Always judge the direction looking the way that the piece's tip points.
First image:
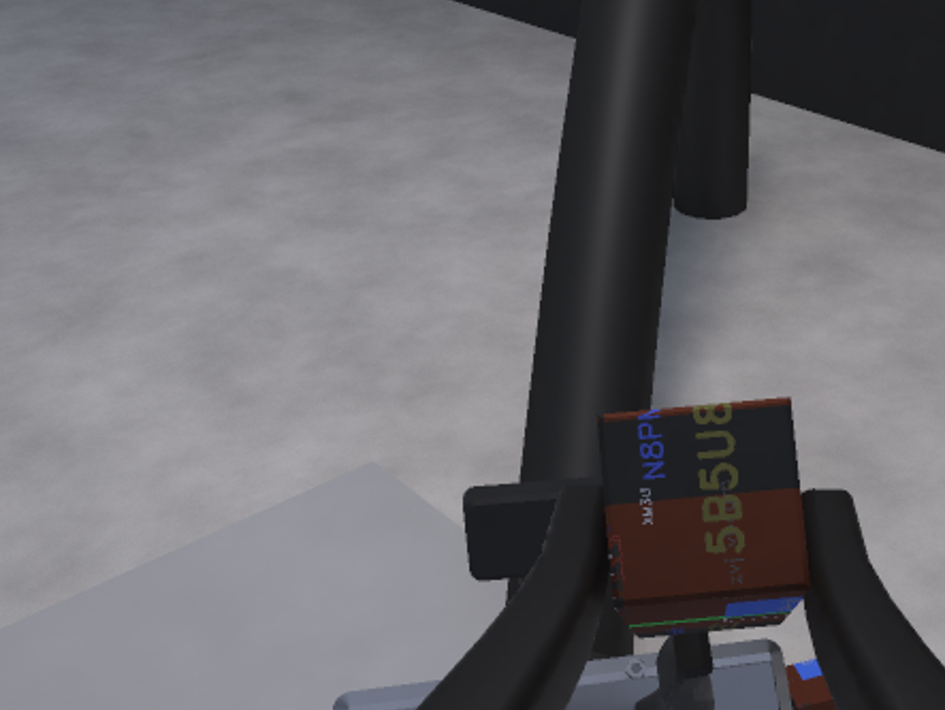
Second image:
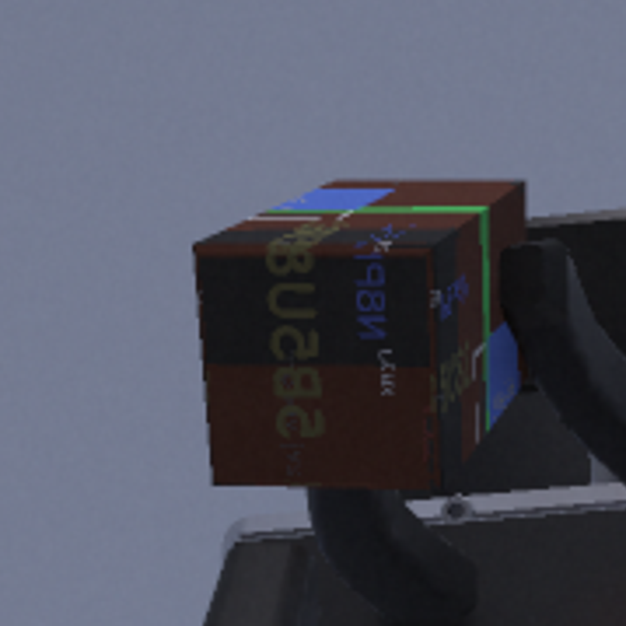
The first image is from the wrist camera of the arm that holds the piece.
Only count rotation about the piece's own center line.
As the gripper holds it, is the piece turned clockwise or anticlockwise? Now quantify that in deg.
Anticlockwise, 6.4°

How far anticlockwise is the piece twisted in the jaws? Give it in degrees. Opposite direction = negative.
6.4

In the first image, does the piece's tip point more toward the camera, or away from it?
Away
